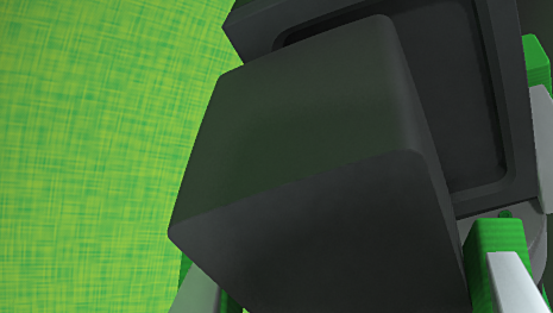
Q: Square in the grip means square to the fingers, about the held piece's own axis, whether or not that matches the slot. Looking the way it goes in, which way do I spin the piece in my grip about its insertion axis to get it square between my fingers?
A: Clockwise
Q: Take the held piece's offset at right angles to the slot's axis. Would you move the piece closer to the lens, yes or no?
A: Yes
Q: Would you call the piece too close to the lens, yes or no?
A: No
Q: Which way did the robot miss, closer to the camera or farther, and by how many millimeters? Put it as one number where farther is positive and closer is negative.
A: +2.1 mm
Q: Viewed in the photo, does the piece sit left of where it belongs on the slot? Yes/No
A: Yes
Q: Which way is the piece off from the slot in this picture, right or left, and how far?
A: Left, 15.3 mm
